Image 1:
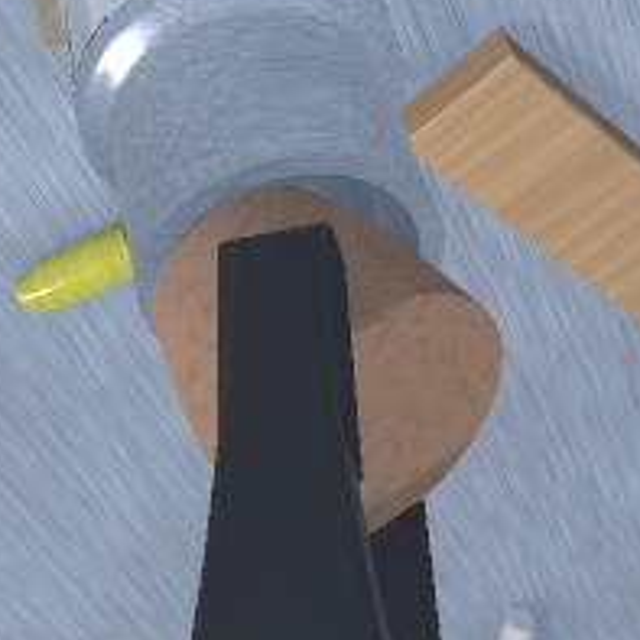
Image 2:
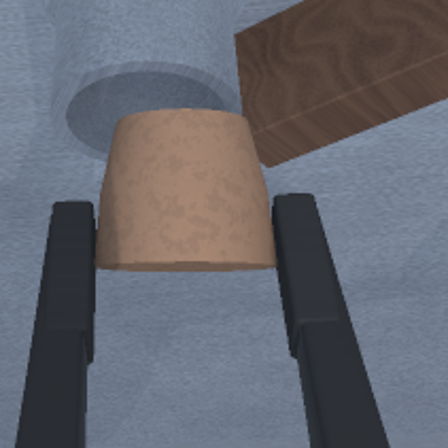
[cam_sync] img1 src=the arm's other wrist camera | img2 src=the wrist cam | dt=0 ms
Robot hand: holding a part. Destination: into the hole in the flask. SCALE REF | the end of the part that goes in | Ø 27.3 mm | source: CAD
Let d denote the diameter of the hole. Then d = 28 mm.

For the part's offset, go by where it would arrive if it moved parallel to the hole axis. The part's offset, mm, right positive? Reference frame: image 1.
-4.7 mm

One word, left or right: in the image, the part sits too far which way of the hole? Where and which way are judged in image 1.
left

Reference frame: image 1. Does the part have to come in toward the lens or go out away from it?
out

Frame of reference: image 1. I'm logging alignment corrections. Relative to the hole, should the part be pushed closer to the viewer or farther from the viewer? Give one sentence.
It should be pushed farther from the viewer.

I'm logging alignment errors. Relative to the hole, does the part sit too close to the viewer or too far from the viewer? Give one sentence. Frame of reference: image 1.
It sits too close to the viewer.

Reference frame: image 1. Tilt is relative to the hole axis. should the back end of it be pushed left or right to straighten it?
left

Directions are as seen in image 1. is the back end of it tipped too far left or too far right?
right
